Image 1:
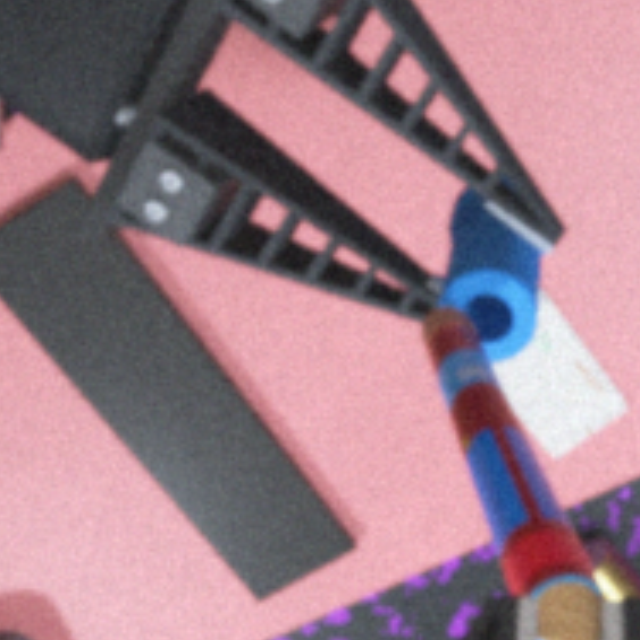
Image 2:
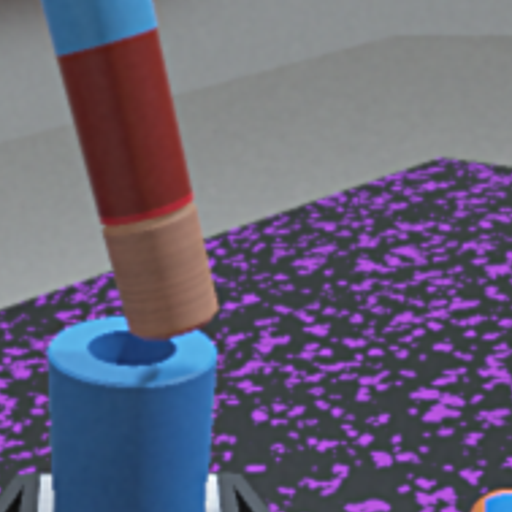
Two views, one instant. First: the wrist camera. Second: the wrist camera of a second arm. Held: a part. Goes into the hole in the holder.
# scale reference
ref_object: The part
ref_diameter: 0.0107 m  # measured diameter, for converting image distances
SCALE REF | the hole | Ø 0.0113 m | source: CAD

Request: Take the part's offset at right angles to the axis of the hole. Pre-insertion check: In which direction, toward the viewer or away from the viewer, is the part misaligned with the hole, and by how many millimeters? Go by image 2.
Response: Toward the viewer, 6.5 mm
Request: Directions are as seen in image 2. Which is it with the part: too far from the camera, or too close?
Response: Too close to the camera, 6.5 mm.
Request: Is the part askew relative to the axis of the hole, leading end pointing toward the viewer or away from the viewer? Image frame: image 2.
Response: Toward
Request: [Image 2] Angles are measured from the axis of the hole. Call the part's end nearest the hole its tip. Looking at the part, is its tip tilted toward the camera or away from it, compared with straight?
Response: toward
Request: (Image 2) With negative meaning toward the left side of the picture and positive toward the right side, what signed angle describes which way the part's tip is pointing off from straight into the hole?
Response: +15°
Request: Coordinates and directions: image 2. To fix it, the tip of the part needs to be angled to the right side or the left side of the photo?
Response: It needs to be angled to the left side.
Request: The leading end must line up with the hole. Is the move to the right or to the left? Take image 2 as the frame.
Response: Left
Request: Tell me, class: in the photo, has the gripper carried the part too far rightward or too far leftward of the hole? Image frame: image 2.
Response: It has carried it too far rightward.
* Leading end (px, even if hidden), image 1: (446, 330)
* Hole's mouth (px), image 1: (487, 318)
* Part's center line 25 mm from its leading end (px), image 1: (461, 367)
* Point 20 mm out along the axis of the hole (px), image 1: (481, 364)
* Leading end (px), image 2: (174, 325)
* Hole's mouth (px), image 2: (132, 347)
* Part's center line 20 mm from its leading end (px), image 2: (132, 149)
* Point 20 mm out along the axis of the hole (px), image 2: (135, 184)
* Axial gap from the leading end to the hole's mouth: 0.0058 m
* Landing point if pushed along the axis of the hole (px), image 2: (172, 370)
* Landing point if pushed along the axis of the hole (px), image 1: (448, 318)
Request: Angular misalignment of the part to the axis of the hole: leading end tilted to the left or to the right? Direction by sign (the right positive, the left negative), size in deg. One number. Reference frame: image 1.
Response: -10
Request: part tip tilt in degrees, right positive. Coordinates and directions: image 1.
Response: -10
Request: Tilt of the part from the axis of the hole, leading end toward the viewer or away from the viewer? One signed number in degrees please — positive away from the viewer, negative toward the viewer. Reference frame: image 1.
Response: 12
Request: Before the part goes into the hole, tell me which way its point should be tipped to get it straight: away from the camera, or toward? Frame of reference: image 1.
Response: Toward
